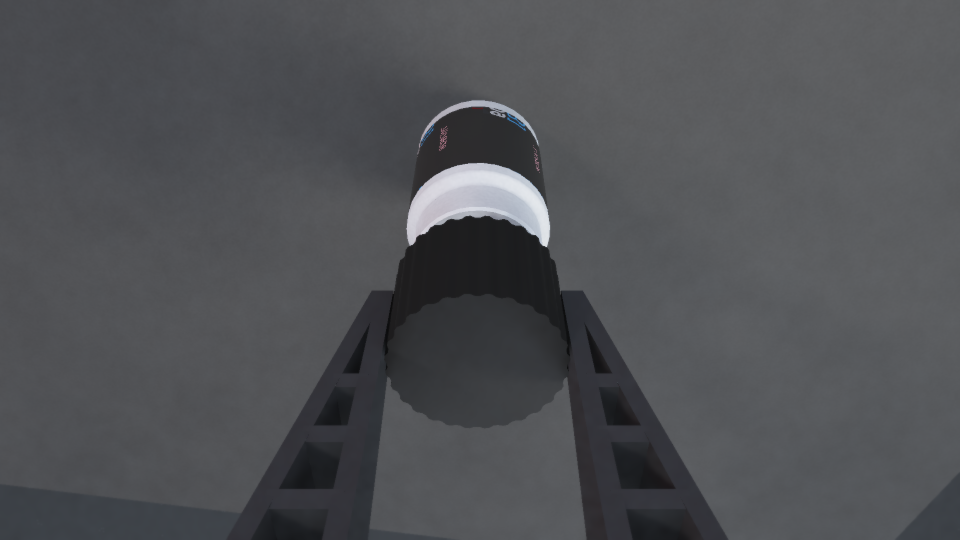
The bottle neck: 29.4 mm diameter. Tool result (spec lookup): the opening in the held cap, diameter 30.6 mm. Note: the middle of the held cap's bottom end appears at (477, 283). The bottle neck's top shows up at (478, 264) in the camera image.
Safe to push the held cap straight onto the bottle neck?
Yes. It's lined up and straight, so slide it straight on.

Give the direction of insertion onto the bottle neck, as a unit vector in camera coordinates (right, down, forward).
[0.01, -0.59, 0.80]

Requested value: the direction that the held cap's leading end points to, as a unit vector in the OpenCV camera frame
[0.00, -0.59, 0.81]

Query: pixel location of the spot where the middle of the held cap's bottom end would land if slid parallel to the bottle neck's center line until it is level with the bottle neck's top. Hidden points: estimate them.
(477, 265)
